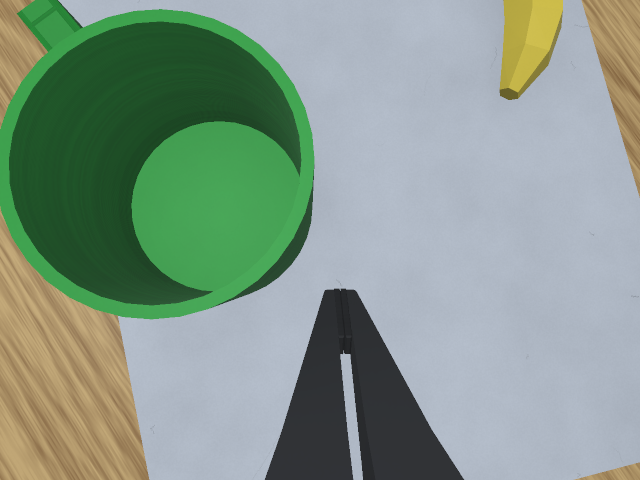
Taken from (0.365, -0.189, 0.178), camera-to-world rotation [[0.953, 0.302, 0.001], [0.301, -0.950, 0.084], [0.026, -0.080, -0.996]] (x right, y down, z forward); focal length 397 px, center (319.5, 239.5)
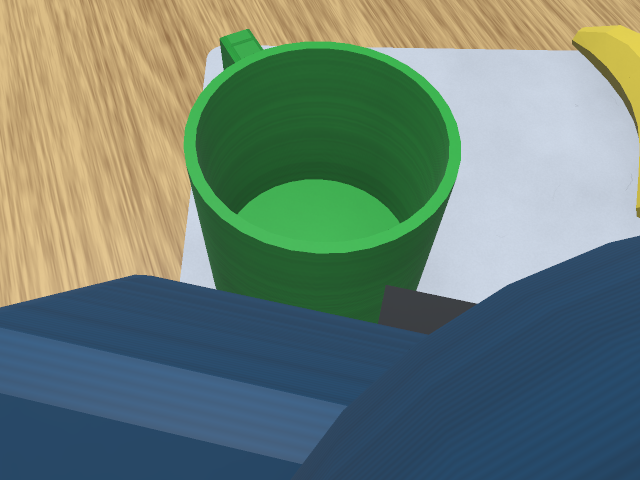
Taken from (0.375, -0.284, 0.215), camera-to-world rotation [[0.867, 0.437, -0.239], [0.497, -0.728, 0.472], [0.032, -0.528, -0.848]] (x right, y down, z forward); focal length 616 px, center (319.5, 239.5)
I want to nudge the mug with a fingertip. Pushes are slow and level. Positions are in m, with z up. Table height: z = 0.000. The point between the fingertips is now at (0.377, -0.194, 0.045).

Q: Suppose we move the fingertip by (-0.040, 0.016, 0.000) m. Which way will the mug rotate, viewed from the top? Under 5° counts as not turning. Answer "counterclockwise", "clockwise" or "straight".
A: straight
